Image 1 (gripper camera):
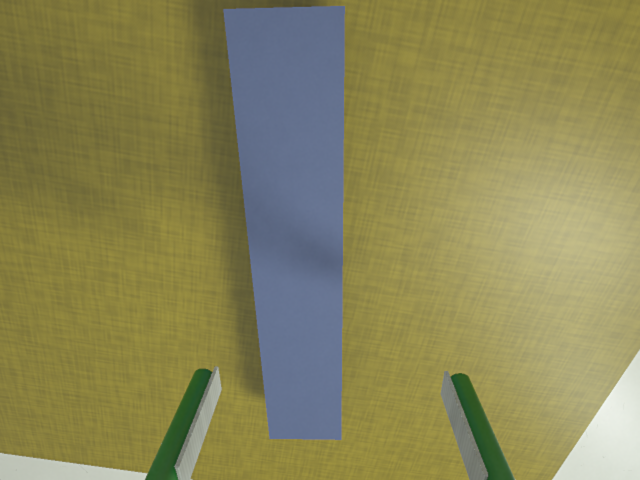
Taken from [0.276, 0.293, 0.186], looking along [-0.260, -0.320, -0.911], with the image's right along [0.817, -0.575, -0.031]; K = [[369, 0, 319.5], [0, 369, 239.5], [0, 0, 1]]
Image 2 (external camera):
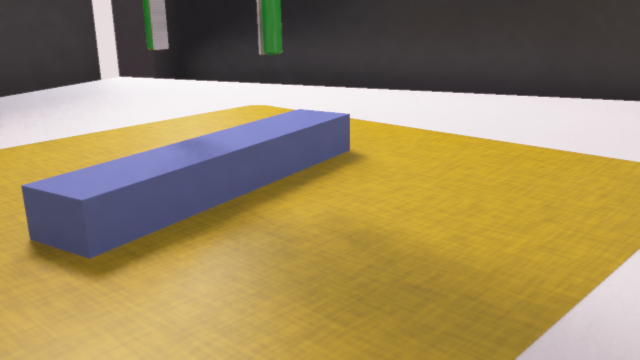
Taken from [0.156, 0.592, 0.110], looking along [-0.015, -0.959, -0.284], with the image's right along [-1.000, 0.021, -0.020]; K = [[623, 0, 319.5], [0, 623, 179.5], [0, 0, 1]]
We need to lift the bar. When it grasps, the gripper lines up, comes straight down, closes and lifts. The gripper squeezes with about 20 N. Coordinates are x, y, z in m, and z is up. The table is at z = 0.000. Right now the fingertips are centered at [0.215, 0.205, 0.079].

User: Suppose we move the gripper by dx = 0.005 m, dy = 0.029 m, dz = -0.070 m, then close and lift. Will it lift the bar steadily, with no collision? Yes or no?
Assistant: Yes

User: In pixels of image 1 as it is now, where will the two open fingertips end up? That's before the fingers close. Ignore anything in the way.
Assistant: [227, 239] and [388, 240]

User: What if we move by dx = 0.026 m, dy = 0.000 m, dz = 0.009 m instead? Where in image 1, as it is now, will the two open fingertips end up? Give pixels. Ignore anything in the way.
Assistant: [268, 366] and [517, 370]

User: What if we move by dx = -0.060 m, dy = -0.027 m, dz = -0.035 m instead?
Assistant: [187, 407] and [345, 410]

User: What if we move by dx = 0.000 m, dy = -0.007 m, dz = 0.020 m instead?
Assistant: [218, 434] and [468, 440]
